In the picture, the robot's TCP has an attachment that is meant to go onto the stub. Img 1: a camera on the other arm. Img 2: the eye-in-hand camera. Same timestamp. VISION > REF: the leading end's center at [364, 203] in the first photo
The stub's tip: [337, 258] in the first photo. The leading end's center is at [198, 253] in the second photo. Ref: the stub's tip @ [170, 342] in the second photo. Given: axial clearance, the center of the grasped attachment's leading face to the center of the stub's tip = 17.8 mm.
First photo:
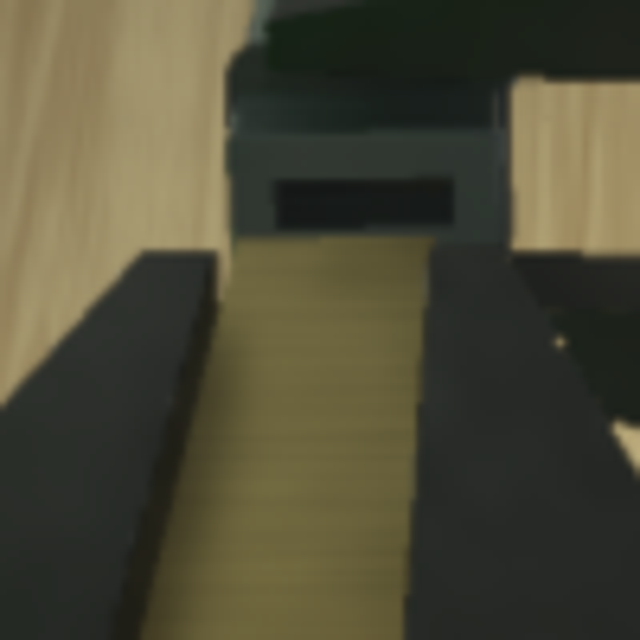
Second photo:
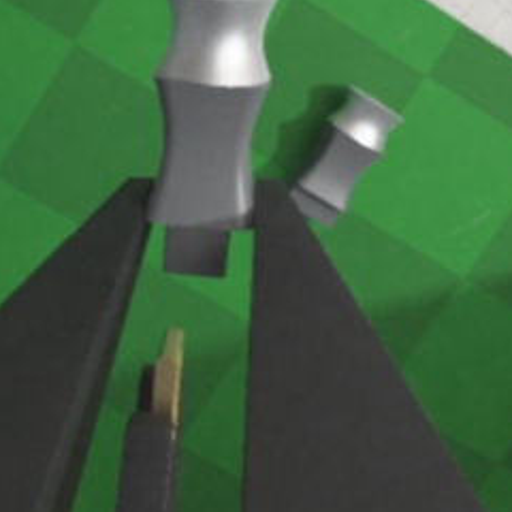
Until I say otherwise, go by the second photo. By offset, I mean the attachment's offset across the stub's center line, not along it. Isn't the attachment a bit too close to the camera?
Yes
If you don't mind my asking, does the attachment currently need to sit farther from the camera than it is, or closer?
farther
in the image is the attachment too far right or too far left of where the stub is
too far right
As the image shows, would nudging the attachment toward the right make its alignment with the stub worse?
Yes
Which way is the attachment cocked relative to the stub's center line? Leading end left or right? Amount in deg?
0 degrees
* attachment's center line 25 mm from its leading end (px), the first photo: [379, 85]
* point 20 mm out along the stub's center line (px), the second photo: [179, 238]
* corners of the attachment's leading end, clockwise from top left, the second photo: [174, 230], [230, 236], [225, 280], [161, 273]
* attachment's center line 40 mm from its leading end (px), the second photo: [217, 32]
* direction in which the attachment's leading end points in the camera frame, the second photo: [-0.09, 0.98, 0.17]
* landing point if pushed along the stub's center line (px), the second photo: [189, 346]
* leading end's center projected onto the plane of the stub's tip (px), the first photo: [350, 308]
